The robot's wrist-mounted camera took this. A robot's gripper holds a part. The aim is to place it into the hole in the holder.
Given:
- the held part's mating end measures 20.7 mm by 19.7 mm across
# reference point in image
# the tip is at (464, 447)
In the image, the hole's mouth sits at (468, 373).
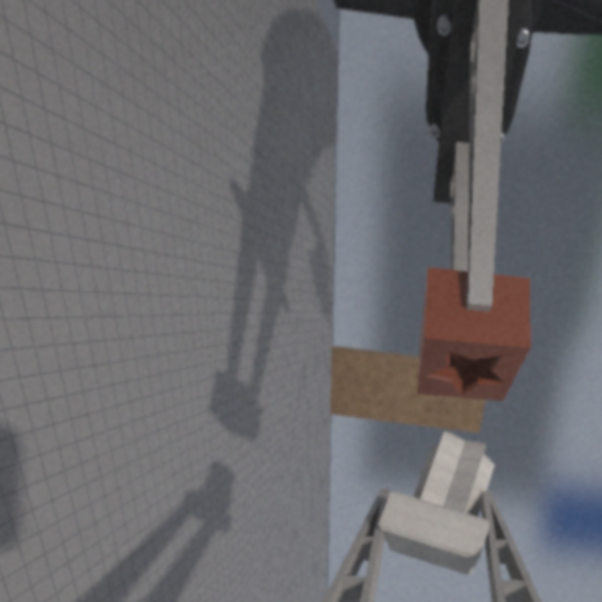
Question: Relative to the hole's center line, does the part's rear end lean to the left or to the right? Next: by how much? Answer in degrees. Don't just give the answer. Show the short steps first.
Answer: Tip at (464, 447)
30 mm back along its center line: (434, 537)
If it were straight, that would be at (462, 543)
The difference has a component of 28.0 px to the left
At about 3.42 px/mm, that's 28.0 / 3.42 = 8.2 mm
Its rear end leans asin(8.2 / 30) = 16° that way, so its tip points to the right
Final answer: 16° left
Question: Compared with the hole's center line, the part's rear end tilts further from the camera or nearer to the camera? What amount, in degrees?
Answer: 4° nearer
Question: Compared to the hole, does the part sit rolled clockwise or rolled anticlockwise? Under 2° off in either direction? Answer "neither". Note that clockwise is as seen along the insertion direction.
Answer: anticlockwise
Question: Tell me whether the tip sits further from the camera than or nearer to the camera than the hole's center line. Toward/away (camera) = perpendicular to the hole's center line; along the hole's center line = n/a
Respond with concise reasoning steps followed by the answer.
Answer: Tip at (464, 447), hole at (468, 373)
Gap along the axis ≈ 26.5 mm
Pushed straight in, it lands at (466, 370)
Its miss has a component of 3.1 px nearer to the camera
Scale that way ≈ 1.7 px/mm
Offset = 3.1 / 1.7 = 1.8 mm
Final answer: nearer
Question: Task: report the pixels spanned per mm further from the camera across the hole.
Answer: 1.7
